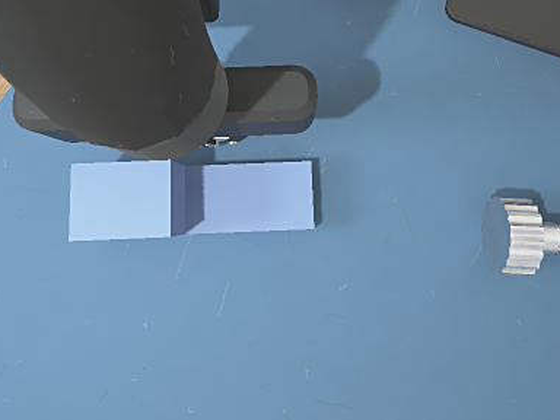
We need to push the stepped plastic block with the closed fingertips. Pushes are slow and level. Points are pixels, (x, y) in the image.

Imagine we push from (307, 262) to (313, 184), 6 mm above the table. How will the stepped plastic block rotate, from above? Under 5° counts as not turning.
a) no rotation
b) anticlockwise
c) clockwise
b
